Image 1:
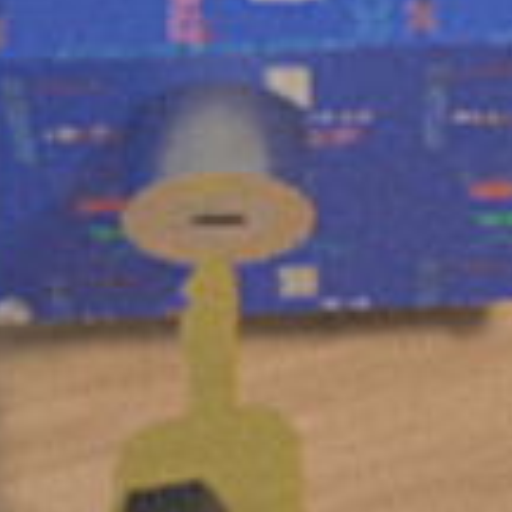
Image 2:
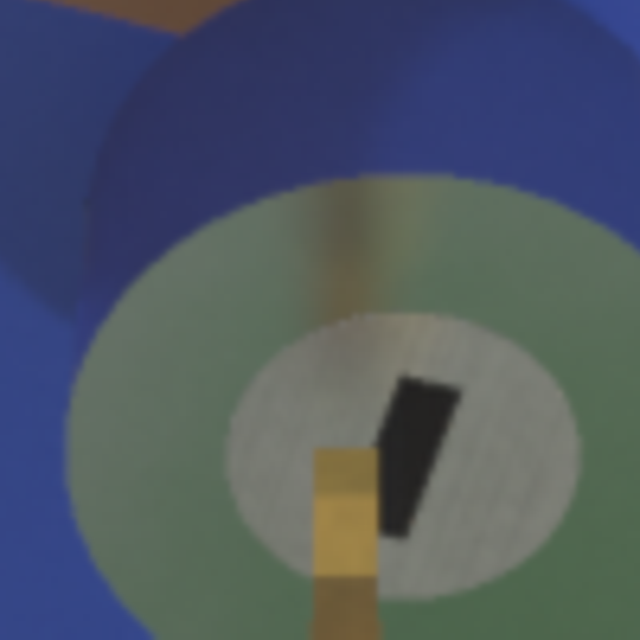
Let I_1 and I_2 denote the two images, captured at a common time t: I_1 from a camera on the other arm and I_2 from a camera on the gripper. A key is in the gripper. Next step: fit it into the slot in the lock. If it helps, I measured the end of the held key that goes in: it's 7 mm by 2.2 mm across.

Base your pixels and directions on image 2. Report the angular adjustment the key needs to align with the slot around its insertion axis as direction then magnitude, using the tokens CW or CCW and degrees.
CW 17
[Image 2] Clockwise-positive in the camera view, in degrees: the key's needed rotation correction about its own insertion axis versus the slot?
17°
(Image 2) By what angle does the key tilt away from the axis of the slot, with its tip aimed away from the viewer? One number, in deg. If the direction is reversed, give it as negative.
0
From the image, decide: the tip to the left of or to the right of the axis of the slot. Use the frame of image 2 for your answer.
Left
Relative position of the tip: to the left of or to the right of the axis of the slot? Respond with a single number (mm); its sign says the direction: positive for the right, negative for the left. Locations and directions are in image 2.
-2.1
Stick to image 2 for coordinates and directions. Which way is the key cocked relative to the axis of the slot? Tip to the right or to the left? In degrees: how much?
0°
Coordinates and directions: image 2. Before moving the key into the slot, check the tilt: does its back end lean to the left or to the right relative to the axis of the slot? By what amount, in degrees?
0°
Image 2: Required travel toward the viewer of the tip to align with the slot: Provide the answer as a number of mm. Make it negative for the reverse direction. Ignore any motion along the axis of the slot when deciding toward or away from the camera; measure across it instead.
-2.2
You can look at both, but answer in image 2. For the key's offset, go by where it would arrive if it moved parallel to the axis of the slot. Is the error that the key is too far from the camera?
No
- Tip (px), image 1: x=207, y=254
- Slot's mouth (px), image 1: x=217, y=220
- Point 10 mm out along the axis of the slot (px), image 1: x=218, y=291
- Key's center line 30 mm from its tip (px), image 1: x=208, y=481
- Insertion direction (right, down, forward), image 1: [-0.03, -0.78, 0.63]
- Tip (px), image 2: x=345, y=471
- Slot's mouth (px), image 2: x=403, y=457
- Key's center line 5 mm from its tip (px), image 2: x=345, y=571
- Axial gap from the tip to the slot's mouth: 3.4 mm
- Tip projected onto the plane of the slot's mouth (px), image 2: x=345, y=408
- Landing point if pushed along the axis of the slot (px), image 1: x=206, y=230
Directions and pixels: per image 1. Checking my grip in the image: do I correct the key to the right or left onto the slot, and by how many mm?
Right, 1.4 mm
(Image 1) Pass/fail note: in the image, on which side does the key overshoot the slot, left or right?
Left
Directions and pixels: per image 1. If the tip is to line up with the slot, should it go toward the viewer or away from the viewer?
Toward
